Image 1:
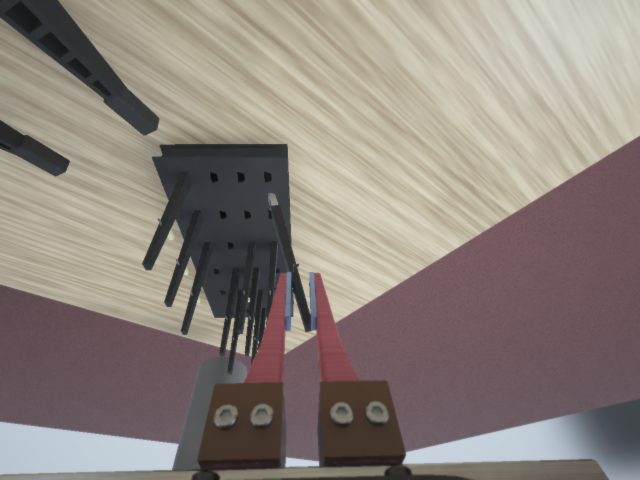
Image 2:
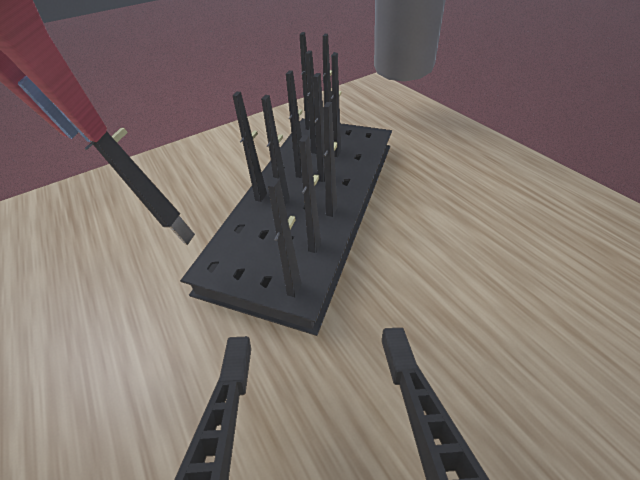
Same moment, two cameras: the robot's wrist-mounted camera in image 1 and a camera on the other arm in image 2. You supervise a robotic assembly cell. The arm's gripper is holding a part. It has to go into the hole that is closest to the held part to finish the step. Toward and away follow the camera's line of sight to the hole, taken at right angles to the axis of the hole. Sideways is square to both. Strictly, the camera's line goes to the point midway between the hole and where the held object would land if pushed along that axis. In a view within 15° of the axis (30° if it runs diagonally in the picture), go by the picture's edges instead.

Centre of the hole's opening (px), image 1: (267, 177)
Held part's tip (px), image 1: (271, 197)
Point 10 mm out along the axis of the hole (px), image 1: (266, 186)
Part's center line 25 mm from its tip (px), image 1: (279, 223)
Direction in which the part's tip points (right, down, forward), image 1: [-0.24, -0.62, 0.75]
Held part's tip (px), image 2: (188, 239)
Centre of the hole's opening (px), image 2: (212, 266)
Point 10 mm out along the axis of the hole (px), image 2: (207, 255)
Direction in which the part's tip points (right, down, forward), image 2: [0.28, 0.64, 0.72]
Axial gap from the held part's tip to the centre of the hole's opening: 25.3 mm
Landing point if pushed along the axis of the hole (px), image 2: (203, 268)
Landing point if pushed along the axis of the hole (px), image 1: (274, 173)

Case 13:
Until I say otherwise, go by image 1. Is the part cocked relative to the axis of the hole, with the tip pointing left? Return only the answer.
Yes

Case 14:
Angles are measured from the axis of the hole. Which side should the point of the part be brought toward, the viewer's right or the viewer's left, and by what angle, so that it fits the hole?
The viewer's right, 11°

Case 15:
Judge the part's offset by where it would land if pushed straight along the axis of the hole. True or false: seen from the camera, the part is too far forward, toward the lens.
True

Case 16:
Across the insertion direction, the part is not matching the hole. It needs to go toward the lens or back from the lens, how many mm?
Back from the lens, 3.7 mm.

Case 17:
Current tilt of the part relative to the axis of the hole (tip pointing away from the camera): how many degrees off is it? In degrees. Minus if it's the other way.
+7

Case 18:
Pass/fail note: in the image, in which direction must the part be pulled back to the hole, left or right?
Left

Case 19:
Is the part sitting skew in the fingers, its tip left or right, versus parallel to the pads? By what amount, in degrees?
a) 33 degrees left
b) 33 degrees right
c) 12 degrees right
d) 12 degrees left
d

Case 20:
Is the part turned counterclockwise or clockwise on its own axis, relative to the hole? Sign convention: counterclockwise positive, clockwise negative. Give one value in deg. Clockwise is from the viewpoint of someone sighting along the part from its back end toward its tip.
0

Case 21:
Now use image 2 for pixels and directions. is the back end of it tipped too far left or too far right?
left

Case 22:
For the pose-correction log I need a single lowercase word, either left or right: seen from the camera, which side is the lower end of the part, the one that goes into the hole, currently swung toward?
right
